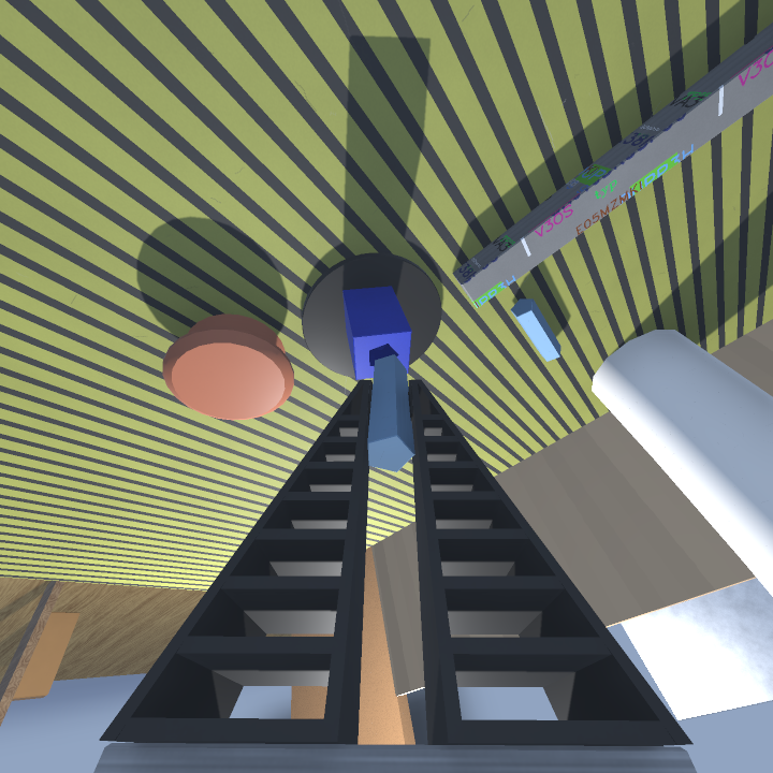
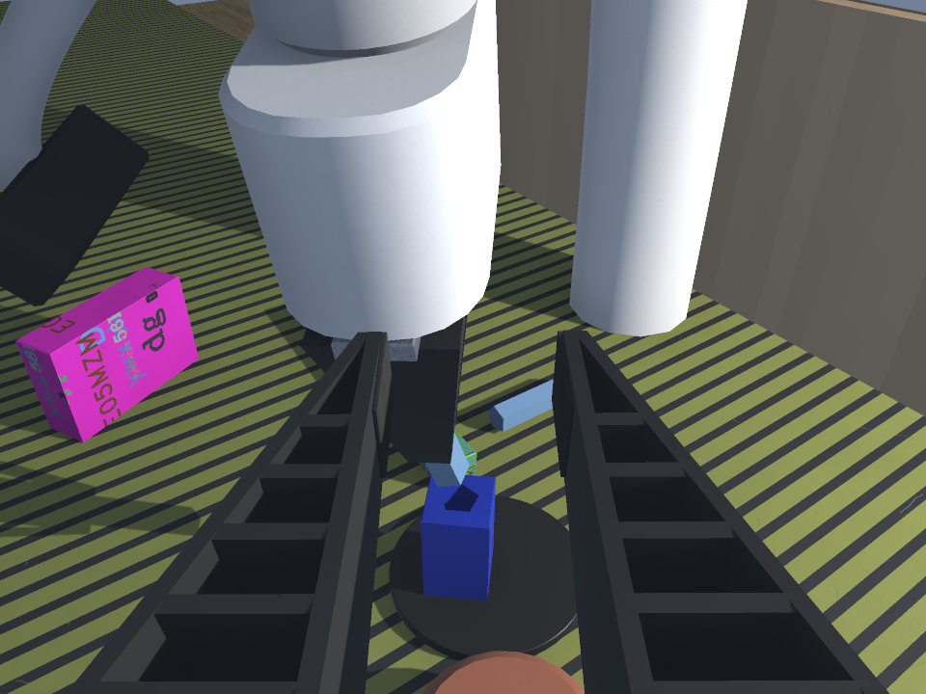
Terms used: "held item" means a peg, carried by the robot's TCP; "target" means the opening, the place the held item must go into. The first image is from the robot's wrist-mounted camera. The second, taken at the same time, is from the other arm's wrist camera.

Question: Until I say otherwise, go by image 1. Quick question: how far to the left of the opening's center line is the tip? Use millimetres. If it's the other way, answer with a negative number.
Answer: -1.1
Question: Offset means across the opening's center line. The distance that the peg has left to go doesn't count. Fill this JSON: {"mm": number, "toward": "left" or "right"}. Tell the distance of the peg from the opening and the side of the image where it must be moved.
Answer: {"mm": 1.1, "toward": "left"}
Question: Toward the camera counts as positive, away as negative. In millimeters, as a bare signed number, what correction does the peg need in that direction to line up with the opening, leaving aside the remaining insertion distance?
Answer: -3.1
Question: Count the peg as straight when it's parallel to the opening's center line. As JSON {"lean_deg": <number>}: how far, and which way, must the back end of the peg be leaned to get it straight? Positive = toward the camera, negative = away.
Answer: {"lean_deg": -16.7}
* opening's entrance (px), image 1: x=382, y=356
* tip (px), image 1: x=389, y=369
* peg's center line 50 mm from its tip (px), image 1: x=389, y=442
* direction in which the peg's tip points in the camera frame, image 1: [0.01, -0.50, 0.87]
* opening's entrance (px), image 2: x=459, y=498
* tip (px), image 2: x=450, y=472
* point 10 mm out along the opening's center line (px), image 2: x=459, y=480
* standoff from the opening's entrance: 13.1 mm
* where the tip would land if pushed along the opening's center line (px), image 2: x=451, y=497
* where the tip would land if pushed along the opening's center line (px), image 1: x=383, y=351
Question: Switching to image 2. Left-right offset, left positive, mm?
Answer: 3.2 mm
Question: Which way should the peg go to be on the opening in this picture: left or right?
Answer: right
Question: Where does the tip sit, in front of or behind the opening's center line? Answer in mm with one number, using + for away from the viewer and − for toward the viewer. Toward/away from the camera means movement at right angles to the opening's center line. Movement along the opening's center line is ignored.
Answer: 0.8
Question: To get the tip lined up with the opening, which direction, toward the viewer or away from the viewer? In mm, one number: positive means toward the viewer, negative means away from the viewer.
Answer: 0.8
